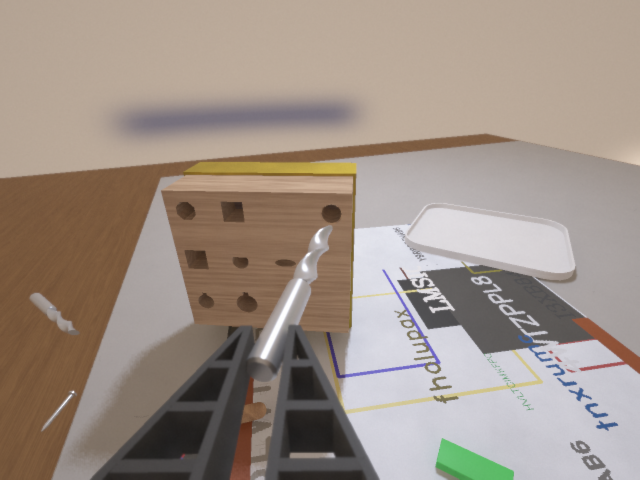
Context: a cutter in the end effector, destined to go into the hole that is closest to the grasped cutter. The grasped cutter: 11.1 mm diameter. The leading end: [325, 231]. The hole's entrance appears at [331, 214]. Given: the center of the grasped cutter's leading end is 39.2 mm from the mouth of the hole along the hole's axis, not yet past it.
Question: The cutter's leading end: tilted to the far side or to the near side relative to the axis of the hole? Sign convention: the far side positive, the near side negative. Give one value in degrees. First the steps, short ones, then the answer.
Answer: Leading end at [325, 231]
50 mm back along its center line: [303, 279]
If it were straight, that would be at [315, 279]
The difference has a component of 2.1 px to the far side
At about 1.81 px/mm, that's 2.1 / 1.81 = 1.2 mm
Its tail end leans asin(1.2 / 50) = 1° that way, so its leading end points to the near side
So: -1

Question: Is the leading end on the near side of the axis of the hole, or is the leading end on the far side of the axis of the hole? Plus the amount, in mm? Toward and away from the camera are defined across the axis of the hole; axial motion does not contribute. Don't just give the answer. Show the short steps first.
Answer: Leading end at [325, 231], hole at [331, 214]
Gap along the axis ≈ 39.2 mm
Pushed straight in, it lands at [331, 207]
Its miss has a component of 6.9 px to the near side
Scale that way ≈ 1.33 px/mm
Offset = 6.9 / 1.33 = 5.2 mm
So: Near side, 5.2 mm

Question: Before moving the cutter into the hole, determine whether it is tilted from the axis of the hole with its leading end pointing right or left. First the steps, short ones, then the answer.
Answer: Leading end at [325, 231]
50 mm back along its center line: [303, 279]
If it were straight, that would be at [315, 279]
The difference has a component of 12.3 px left
At about 2.19 px/mm, that's 12.3 / 2.19 = 5.6 mm
Its tail end leans asin(5.6 / 50) = 6° that way, so its leading end points right
So: Right
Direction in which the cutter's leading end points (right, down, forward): [0.22, -0.45, 0.86]
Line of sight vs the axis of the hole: 23 degrees
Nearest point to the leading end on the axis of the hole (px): [326, 239]
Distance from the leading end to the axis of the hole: 5.4 mm
